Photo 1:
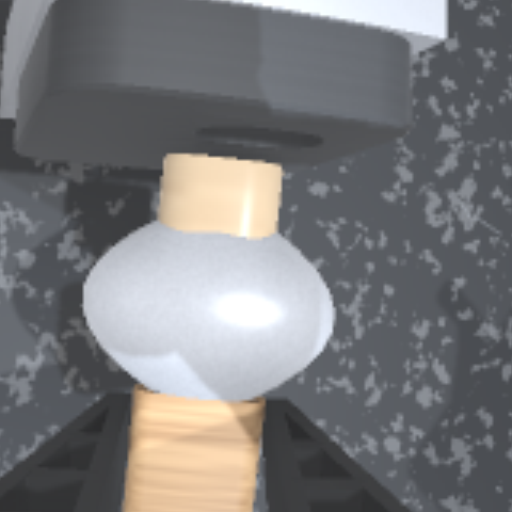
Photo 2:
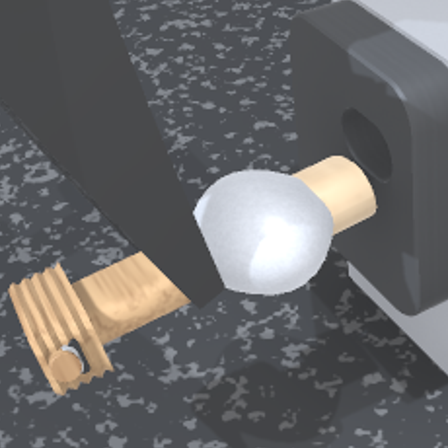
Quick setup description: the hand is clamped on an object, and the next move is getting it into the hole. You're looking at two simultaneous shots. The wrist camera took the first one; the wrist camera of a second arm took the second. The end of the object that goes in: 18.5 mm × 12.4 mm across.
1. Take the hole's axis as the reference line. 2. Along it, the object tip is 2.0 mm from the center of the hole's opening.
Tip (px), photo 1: (224, 160)
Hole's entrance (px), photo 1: (259, 137)
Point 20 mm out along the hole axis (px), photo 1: (254, 275)
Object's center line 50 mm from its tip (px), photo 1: (191, 473)
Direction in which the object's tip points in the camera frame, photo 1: [0.10, -0.99, -0.09]
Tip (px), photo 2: (355, 184)
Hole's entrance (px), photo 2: (366, 144)
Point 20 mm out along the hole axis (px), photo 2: (280, 176)
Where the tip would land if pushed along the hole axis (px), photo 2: (363, 180)
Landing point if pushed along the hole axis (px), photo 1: (224, 147)
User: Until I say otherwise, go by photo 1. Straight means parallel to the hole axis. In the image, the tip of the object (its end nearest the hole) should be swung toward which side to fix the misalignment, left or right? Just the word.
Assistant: left
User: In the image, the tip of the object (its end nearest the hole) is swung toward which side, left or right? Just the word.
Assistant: right
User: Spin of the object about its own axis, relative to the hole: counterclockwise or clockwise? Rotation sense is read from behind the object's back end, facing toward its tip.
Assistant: Counterclockwise
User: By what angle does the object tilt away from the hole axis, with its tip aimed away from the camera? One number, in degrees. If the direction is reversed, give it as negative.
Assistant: -6
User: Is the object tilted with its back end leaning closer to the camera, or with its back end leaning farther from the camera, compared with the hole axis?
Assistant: Farther
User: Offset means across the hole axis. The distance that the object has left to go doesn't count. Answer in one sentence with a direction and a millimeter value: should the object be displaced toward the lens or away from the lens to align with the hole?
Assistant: It should be displaced 9 mm toward the lens.
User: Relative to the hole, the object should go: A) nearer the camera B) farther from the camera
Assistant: A
